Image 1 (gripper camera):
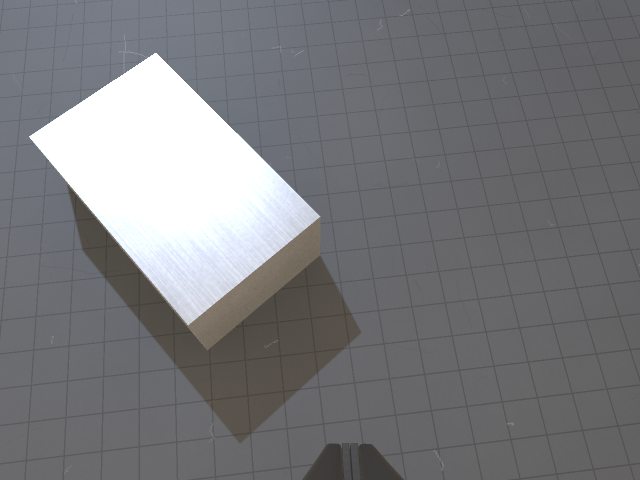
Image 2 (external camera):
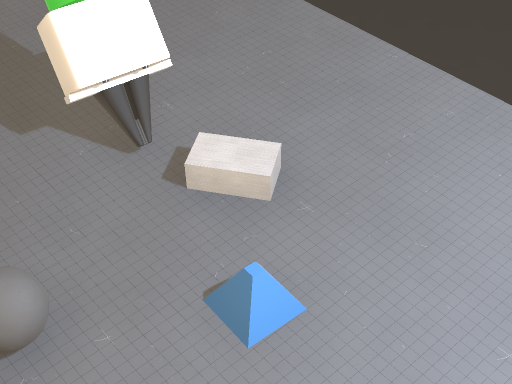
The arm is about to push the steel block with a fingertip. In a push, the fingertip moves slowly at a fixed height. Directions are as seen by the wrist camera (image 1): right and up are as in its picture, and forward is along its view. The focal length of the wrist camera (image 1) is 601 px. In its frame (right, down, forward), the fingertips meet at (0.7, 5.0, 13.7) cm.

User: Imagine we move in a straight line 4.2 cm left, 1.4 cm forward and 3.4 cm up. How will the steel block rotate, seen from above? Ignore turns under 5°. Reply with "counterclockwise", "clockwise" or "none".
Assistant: clockwise

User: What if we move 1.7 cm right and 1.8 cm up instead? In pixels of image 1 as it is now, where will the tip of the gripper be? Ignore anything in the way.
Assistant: (424, 381)
